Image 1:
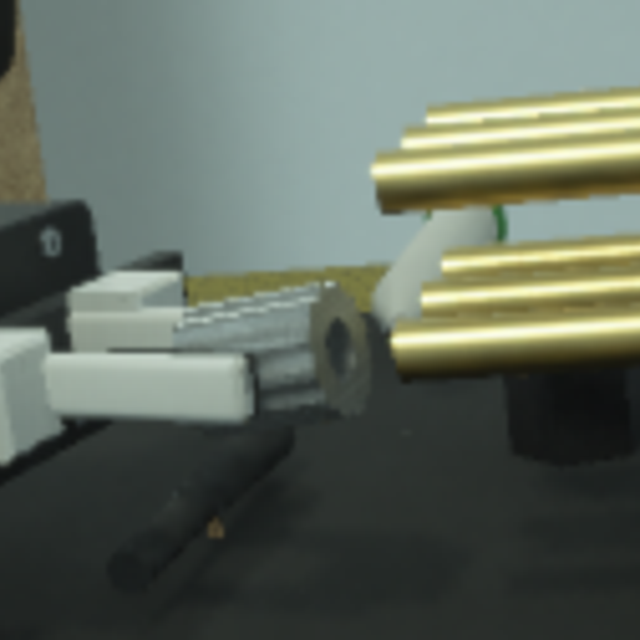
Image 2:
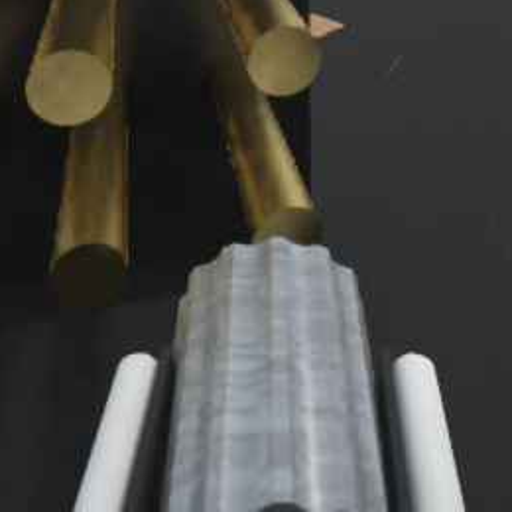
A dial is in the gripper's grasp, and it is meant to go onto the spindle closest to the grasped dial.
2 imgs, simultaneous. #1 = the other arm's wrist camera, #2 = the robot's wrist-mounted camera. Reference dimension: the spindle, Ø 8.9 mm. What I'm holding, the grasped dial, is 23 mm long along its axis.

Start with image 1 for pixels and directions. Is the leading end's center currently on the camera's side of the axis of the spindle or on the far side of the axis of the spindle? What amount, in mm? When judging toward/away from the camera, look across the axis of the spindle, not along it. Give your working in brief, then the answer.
Image 1: leading end at x=340, y=349, spindle at x=400, y=351
Image 2: leading end at x=271, y=305, spindle at x=288, y=237
Let g be the gap along the axis, d the offset away from image 1's camera, and s the offset downward in image 1
s ≈ -0.9 mm
In image 1 it looks 8.6 mm out along the axis: 0.98 g - 0.19 d = 8.6
In image 2 it looks -4.2 mm across the axis (right is positive): -1.0 d - 0.01 s = -4.2
Solving: g = 9.6 mm, d = 4.2 mm
=> 4.2 mm to the far side
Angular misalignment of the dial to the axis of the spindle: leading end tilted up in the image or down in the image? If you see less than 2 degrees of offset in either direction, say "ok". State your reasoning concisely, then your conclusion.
Leading end at x=340, y=349
10 mm back along its center line: x=281, y=359
If it were straight, that would be at x=274, y=353
The difference has a component of 6.0 px down in the image
At about 6.8 px/mm, that's 6.0 / 6.8 = 0.9 mm
Its tail end leans asin(0.9 / 10) = 5° that way, so its leading end points up in the image
=> Up
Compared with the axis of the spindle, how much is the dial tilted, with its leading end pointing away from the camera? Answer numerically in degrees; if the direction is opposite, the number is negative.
-14
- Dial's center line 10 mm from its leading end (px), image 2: x=272, y=399
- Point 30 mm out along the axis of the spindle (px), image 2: x=373, y=483
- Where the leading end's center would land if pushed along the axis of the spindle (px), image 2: x=255, y=245
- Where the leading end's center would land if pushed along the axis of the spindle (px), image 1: x=405, y=345
